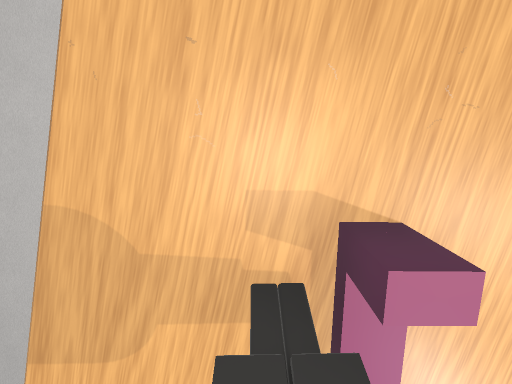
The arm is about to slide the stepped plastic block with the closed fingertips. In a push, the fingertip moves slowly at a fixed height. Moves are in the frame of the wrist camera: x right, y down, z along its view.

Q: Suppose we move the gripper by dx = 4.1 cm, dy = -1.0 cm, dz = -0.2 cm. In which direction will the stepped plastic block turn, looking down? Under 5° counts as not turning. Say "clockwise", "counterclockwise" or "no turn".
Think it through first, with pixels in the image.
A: The push goes from (277, 302) to (366, 280).
In the image, it goes mostly right.
The center of mass is at (380, 295). Projected to the push's height, it's at (369, 281).
The push's line passes through the center of mass.
Pushing right, through the center of mass, slides it with almost no turn.
Answer: no turn
